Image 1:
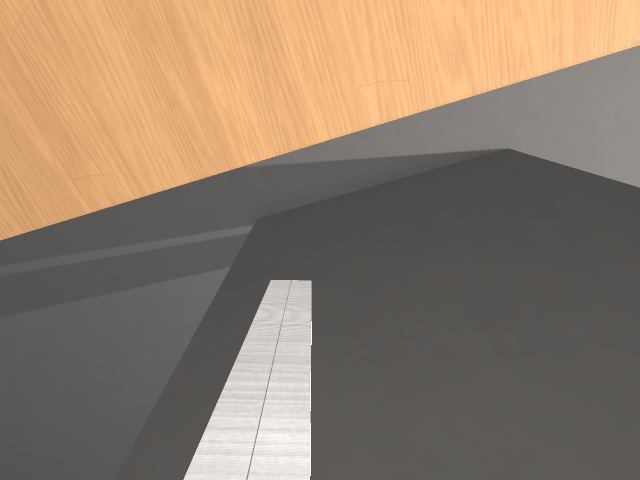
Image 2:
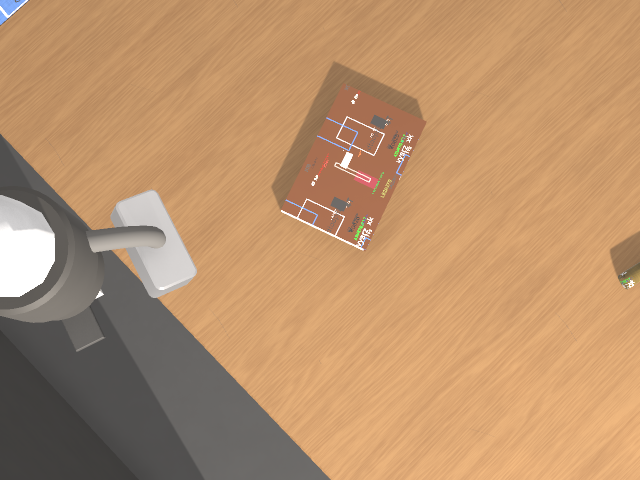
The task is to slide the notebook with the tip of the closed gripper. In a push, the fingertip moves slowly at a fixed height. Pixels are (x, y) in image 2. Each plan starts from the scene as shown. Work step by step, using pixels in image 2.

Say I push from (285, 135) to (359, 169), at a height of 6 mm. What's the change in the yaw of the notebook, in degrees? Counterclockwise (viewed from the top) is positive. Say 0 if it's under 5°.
Center of mass: (354, 166)
Looking along the push, its line passes 1 mm right of the center of mass.
That leaves almost no lever to turn it.
Answer: 0

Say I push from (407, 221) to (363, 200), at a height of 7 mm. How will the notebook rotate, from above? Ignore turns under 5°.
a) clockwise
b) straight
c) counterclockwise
Center of mass: (354, 166)
Looking along the push, its line passes 26 mm left of the center of mass.
Pushing on the left turns it clockwise.
Answer: a

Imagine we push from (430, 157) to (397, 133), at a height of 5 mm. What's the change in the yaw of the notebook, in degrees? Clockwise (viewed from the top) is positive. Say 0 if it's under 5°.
Center of mass: (354, 166)
Looking along the push, its line passes 53 mm right of the center of mass.
Pushing on the right turns it counterclockwise.
Answer: -16

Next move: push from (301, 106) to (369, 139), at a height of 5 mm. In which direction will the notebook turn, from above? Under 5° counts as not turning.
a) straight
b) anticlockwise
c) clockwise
Center of mass: (354, 166)
Looking along the push, its line passes 32 mm left of the center of mass.
Pushing on the left turns it clockwise.
Answer: c

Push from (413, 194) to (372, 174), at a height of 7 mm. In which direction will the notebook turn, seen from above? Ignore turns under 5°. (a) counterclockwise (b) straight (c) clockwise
Center of mass: (354, 166)
Looking along the push, its line passes 1 mm right of the center of mass.
That leaves almost no lever to turn it.
Answer: b

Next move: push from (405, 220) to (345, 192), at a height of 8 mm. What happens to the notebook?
Center of mass: (354, 166)
Looking along the push, its line passes 28 mm left of the center of mass.
Pushing on the left turns it clockwise.
Answer: It slides, and turns clockwise by about 25° (seen from above).
